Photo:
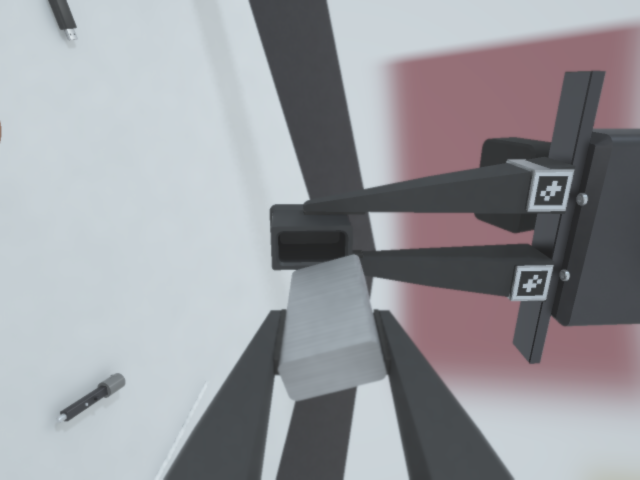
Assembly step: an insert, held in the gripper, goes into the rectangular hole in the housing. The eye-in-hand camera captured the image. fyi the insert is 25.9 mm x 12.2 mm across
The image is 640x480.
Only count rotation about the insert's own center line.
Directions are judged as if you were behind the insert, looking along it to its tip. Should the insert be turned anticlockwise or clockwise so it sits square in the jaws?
Clockwise

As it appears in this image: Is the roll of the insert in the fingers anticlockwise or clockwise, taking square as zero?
Anticlockwise

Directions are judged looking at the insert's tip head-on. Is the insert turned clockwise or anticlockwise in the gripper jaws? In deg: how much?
Clockwise, 17°
